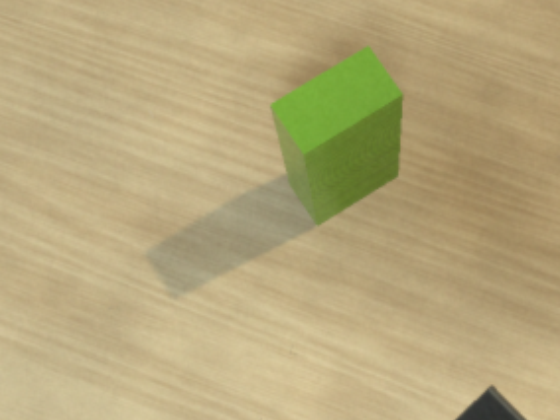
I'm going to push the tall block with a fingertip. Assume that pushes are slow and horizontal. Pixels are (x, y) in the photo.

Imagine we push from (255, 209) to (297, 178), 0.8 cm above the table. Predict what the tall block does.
It slides, and turns clockwise by about 10° (seen from above).
